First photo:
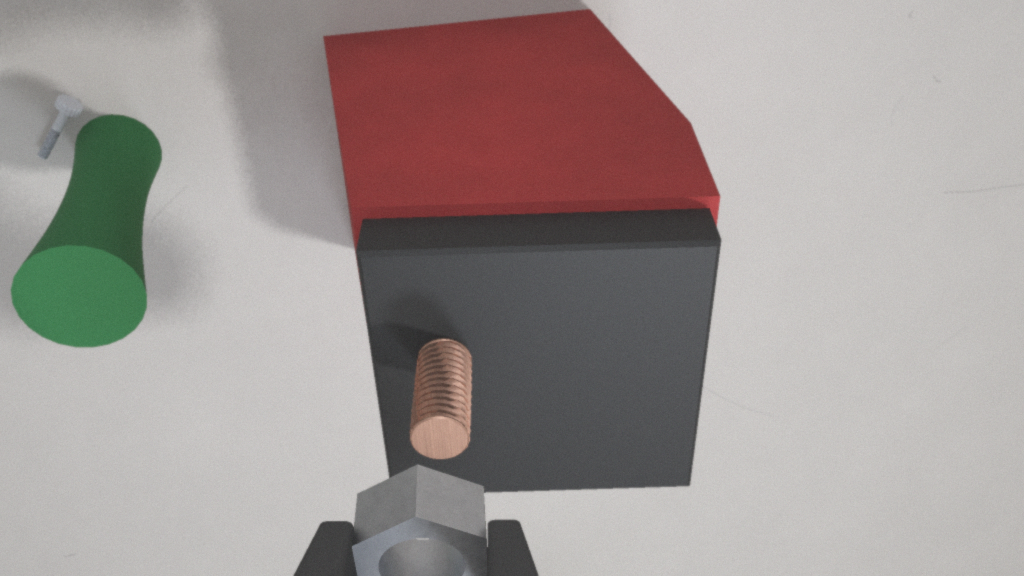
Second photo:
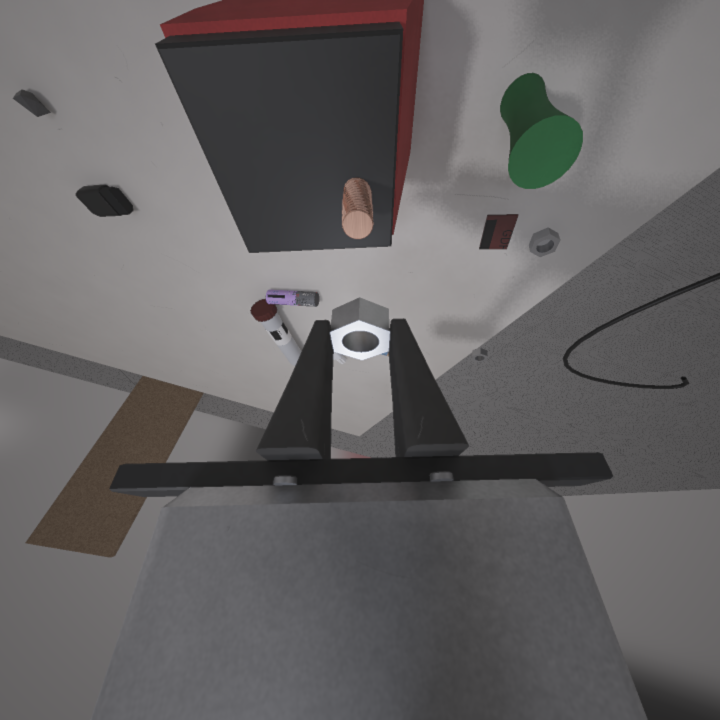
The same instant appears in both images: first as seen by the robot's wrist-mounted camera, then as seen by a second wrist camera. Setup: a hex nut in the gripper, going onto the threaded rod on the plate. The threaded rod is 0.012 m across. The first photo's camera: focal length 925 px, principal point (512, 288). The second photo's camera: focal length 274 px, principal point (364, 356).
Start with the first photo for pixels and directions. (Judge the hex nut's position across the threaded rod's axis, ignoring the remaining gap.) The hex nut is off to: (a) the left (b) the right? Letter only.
a
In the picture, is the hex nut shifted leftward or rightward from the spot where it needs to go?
It's shifted leftward.
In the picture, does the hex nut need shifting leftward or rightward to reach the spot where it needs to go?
It needs shifting rightward.
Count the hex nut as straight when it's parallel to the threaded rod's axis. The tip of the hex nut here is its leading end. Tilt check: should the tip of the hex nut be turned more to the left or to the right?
right
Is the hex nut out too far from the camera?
No
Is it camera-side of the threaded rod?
Yes.
